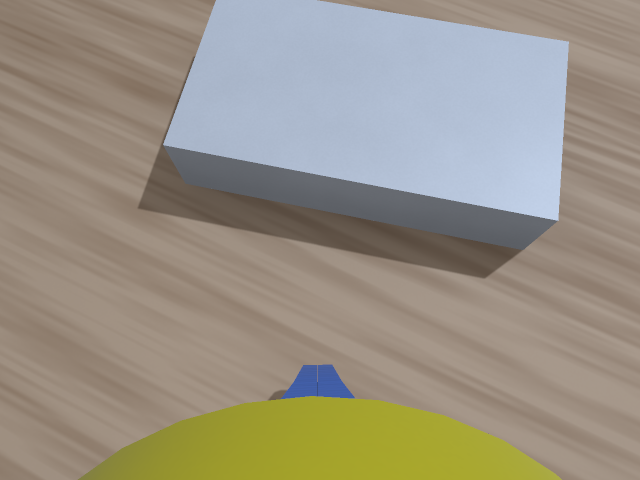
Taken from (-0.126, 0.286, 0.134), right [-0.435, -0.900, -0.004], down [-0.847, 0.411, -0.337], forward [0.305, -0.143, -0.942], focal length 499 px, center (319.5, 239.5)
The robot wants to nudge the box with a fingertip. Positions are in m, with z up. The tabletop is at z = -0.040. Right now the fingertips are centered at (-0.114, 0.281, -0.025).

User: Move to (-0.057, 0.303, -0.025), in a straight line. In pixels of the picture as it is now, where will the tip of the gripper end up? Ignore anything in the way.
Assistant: (186, 246)

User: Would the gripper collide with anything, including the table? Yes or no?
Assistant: No
